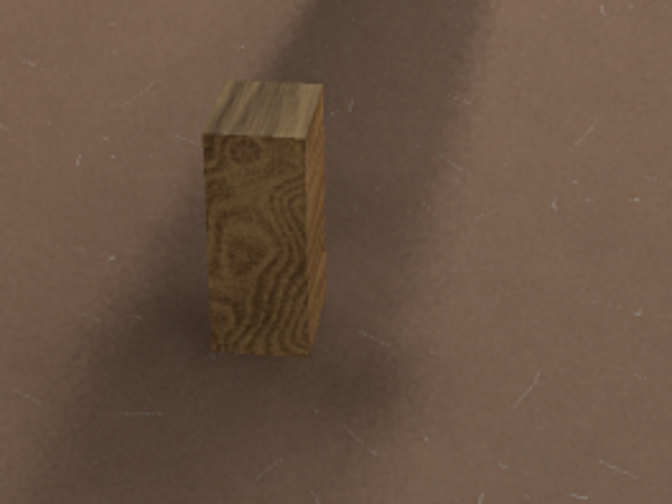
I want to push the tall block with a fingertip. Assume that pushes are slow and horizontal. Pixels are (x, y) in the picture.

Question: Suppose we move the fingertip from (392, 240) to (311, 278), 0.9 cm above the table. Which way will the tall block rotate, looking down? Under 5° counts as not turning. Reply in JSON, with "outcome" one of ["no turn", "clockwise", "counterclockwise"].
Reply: {"outcome": "no turn"}
